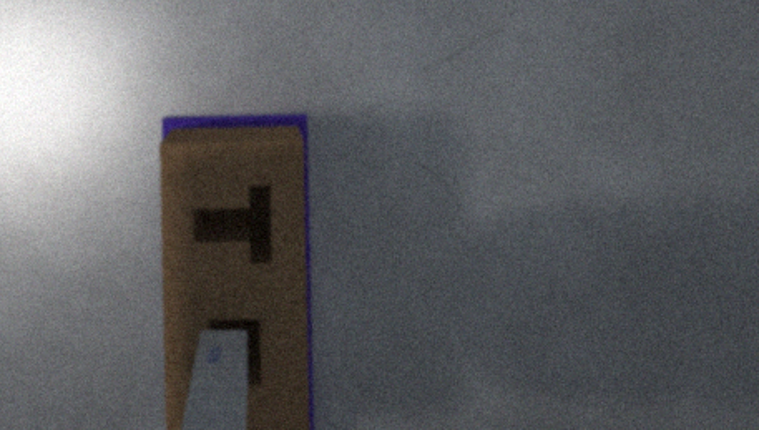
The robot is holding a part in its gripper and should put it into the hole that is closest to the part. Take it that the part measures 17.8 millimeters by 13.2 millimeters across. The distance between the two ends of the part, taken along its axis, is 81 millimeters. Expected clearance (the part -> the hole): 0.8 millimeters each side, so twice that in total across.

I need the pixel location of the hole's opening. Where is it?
[235, 353]

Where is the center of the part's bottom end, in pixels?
[224, 360]

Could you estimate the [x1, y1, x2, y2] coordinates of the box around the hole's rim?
[209, 320, 261, 387]

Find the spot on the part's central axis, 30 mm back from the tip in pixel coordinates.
[217, 421]

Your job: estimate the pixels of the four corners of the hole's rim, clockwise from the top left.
[209, 321], [259, 320], [261, 386], [210, 387]

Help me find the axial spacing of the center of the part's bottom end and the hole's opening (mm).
5.4 mm

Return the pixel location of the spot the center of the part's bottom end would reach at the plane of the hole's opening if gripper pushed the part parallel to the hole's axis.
[224, 351]

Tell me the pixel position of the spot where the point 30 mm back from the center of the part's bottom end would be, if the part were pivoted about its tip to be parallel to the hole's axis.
[217, 420]

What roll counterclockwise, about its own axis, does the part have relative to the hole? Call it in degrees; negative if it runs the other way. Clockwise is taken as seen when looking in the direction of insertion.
-1.2

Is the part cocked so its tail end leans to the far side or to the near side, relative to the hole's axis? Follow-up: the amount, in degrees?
Far side, 0.2°

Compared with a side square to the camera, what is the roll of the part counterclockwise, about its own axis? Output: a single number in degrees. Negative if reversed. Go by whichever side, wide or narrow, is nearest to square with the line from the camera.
6.3
